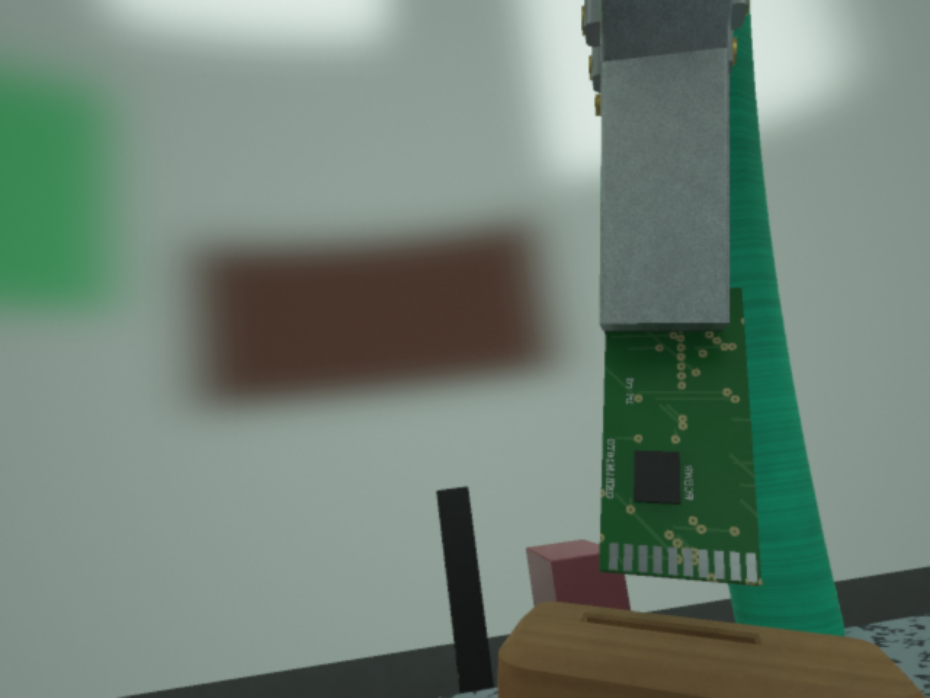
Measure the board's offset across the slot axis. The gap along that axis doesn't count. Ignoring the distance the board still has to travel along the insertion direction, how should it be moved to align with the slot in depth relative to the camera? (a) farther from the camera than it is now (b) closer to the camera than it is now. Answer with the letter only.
a
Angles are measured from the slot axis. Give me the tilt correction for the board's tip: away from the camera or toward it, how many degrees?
Away from the camera, 18.4°
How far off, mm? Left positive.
-1 mm
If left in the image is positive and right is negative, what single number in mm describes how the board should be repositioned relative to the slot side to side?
+1 mm
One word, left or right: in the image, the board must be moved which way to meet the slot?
left
